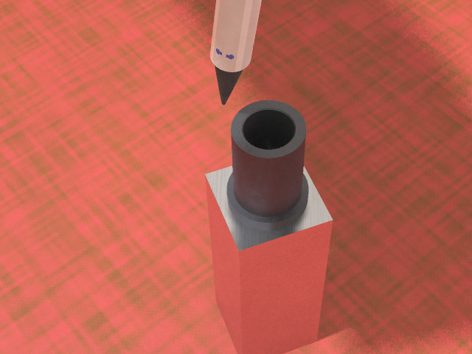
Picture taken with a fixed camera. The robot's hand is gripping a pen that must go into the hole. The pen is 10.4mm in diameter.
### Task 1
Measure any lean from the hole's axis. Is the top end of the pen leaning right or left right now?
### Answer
Right
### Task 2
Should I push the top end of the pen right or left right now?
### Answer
Left
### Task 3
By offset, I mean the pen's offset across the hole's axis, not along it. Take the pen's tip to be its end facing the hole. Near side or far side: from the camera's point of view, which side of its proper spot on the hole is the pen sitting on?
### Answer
Far side
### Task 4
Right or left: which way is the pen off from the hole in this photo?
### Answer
It's off to the left.
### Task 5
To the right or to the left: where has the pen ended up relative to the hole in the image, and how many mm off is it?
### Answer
To the left, 12 mm
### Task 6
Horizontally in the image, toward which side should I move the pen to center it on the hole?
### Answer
The right.
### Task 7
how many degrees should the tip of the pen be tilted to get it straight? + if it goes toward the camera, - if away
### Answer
+5°
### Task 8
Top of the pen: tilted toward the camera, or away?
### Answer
Toward
